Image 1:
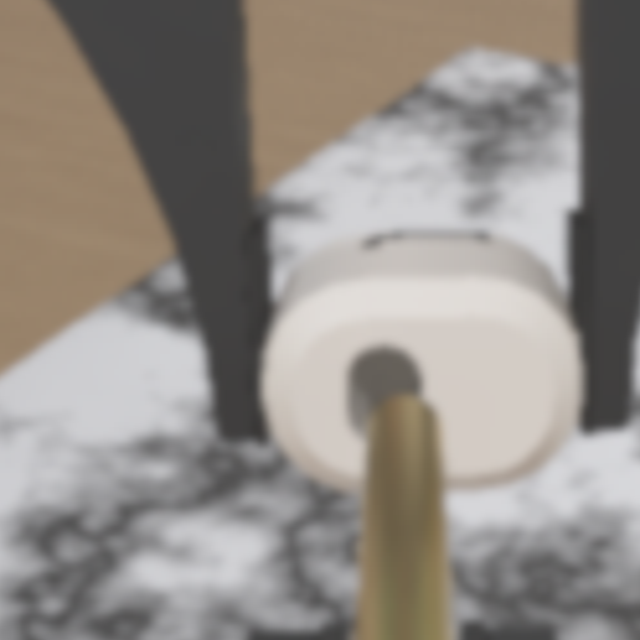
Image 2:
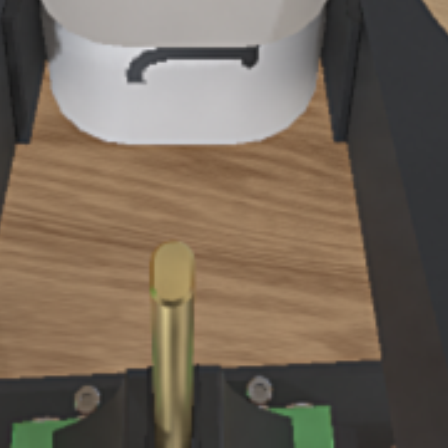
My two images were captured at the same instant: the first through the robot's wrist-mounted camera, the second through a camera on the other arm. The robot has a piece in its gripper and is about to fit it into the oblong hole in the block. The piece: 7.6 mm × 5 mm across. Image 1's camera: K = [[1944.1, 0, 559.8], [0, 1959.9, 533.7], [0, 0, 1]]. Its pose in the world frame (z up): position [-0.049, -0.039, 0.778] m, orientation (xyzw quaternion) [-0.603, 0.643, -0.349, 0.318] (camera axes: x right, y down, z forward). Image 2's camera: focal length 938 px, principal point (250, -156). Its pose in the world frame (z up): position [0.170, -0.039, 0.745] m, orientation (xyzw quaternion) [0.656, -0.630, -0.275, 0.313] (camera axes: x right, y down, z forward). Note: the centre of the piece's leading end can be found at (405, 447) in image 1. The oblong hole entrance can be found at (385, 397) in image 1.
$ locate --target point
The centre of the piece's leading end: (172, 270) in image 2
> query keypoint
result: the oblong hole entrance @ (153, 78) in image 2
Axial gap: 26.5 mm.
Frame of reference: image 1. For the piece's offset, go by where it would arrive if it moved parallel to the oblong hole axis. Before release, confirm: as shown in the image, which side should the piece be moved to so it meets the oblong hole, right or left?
Left

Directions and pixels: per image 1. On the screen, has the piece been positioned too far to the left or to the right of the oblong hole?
It has been positioned too far to the right.

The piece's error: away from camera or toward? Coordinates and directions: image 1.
Toward the camera.

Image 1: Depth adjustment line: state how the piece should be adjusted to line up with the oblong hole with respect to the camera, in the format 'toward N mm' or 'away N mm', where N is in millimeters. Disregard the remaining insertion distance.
away 6.2 mm
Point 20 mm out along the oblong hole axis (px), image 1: (381, 496)
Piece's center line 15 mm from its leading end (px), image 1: (405, 542)
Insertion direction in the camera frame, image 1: [-0.07, -0.41, 0.91]
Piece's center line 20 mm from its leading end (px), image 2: (172, 348)
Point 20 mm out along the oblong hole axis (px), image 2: (156, 189)
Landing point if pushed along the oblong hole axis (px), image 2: (171, 132)
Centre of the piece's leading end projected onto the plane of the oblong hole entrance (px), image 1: (405, 322)

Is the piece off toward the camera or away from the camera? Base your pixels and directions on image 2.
toward the camera

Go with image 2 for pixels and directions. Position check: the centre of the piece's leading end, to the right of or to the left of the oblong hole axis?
Right

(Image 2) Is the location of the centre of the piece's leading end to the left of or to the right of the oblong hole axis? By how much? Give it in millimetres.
1.6 mm right
